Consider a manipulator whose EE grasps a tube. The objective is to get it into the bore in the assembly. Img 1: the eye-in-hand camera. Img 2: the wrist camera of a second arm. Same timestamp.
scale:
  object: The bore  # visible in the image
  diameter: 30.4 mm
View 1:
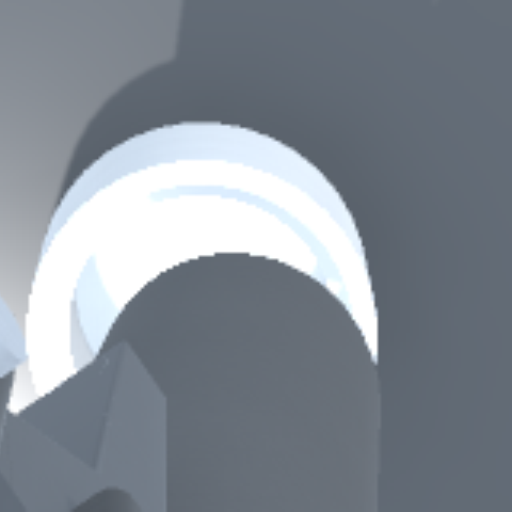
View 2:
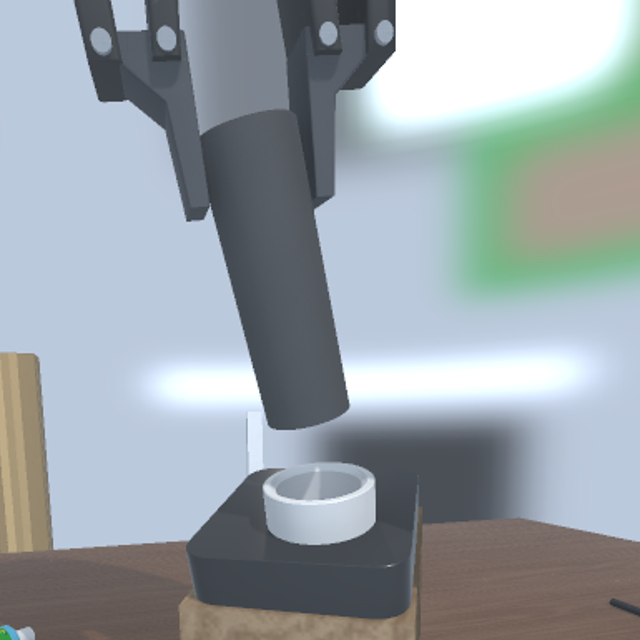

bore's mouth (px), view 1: (201, 336)
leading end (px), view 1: (236, 399)
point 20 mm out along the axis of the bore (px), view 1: (200, 415)
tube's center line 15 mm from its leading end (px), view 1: (223, 451)
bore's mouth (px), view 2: (318, 480)
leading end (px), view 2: (308, 414)
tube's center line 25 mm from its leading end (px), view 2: (291, 340)
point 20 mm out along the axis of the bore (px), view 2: (313, 425)
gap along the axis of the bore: 23 mm
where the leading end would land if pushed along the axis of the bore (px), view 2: (313, 476)
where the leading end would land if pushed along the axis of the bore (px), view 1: (234, 309)

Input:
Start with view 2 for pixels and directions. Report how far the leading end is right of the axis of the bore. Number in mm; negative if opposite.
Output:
-2

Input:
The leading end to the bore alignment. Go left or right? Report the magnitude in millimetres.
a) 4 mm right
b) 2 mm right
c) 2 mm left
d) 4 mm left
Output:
b

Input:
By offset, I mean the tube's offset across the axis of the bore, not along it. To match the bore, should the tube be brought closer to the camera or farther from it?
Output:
Closer

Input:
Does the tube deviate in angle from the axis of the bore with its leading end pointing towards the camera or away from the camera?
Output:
away

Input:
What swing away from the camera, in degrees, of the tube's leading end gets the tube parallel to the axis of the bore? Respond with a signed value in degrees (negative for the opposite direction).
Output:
-3.1

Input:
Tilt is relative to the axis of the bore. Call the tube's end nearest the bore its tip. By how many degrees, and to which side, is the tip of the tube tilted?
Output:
7.8° to the right

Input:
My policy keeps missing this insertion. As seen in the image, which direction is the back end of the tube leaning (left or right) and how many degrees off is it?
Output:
Left, 7.8 degrees

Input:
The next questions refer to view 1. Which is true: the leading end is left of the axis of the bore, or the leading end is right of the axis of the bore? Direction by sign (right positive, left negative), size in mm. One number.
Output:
4

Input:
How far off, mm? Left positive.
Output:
-4 mm
